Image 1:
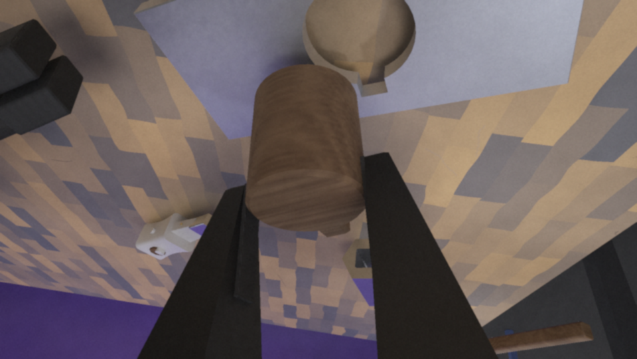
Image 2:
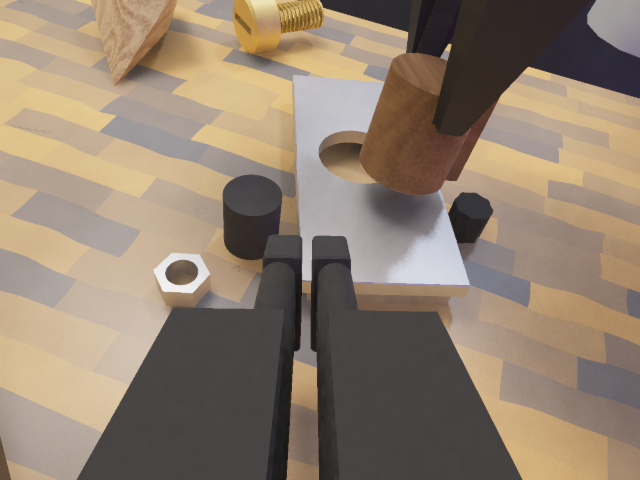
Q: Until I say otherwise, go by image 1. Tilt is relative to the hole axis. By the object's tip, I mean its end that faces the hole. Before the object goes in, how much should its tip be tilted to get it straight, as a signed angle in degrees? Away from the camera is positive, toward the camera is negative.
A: +3°

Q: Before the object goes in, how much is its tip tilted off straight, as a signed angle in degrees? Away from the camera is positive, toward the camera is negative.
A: -3°

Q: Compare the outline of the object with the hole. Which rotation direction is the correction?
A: Clockwise

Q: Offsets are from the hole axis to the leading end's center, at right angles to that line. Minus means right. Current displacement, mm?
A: 12 mm

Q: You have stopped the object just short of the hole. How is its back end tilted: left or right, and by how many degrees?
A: Right, 10°

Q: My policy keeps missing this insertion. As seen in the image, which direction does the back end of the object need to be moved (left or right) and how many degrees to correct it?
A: Left, 10 degrees

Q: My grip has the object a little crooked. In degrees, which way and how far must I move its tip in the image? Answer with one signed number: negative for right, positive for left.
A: -10°

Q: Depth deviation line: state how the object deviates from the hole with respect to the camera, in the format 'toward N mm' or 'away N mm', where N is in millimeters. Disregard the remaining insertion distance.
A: away 20 mm

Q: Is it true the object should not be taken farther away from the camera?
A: Yes
